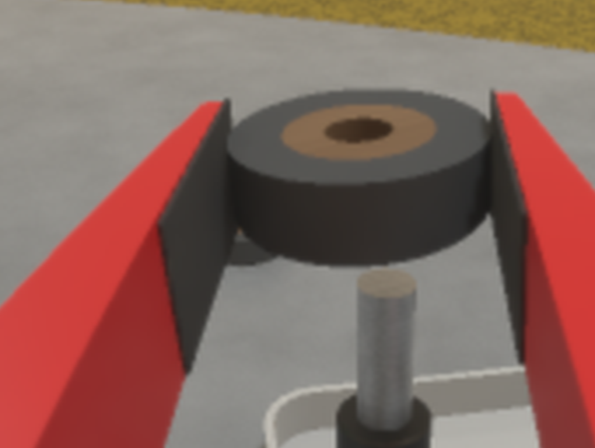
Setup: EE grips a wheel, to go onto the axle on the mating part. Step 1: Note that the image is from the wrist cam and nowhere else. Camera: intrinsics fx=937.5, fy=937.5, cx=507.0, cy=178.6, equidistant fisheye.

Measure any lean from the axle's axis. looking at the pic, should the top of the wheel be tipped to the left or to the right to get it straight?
right

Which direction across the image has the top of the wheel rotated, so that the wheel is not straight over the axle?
Left

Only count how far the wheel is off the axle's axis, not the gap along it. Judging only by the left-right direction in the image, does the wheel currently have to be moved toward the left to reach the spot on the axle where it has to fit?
No

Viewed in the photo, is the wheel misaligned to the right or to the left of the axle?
Left

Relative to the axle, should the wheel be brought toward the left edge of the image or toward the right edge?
It should be brought toward the right edge.
